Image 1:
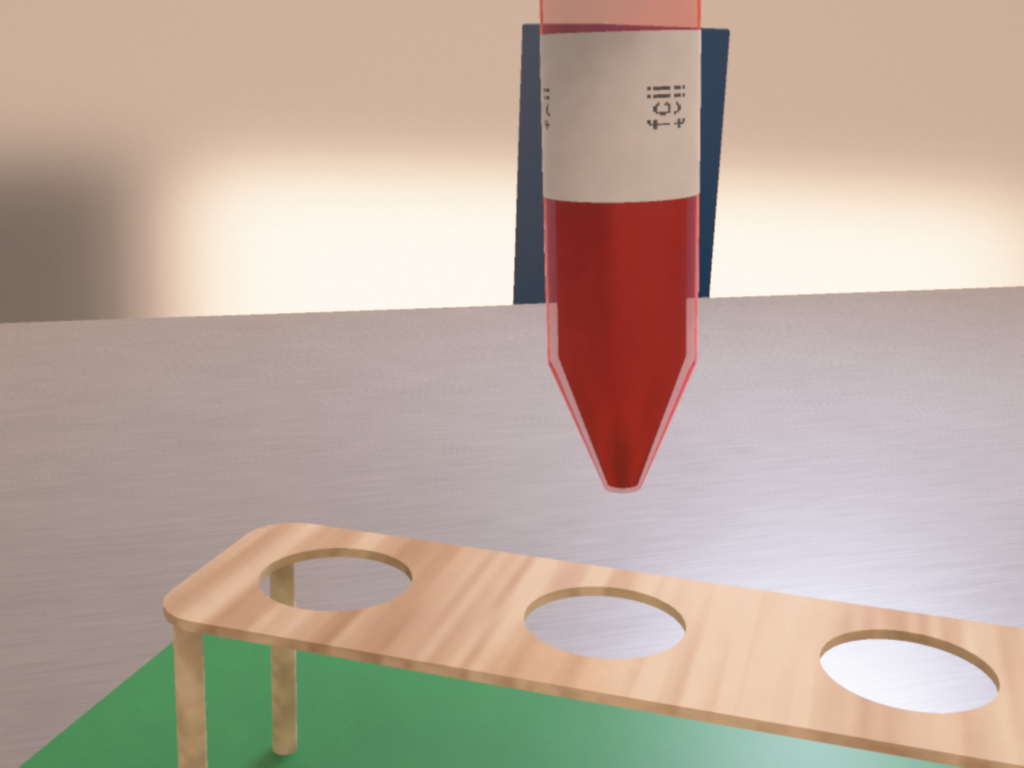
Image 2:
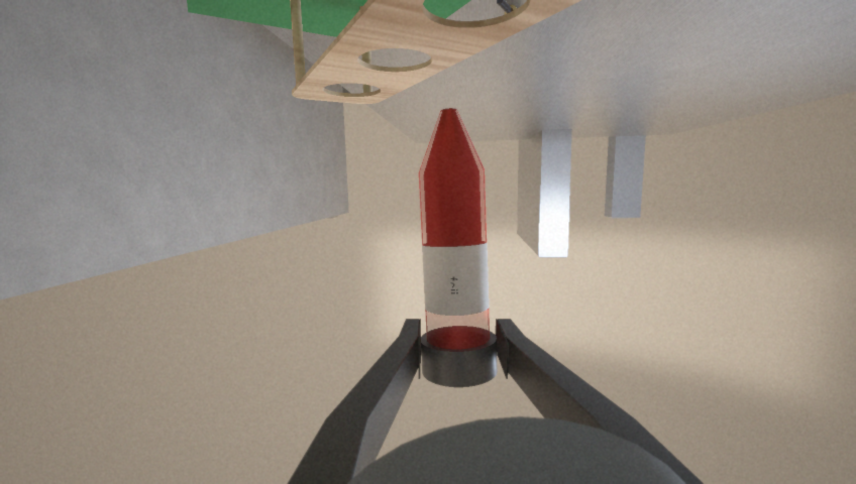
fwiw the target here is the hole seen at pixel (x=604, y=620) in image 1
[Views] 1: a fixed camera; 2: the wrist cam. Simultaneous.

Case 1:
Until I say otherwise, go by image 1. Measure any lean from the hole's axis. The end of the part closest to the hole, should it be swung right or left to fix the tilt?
It should be swung left.
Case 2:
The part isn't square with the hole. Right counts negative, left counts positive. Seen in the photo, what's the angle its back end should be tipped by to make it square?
-4°
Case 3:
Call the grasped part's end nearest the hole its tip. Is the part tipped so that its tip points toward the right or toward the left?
Its tip points toward the right.
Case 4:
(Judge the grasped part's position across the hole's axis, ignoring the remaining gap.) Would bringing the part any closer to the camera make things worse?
No
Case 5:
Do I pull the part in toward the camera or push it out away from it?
Pull it in toward the camera, 22 mm.
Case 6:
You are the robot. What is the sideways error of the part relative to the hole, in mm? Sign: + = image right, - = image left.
+2 mm
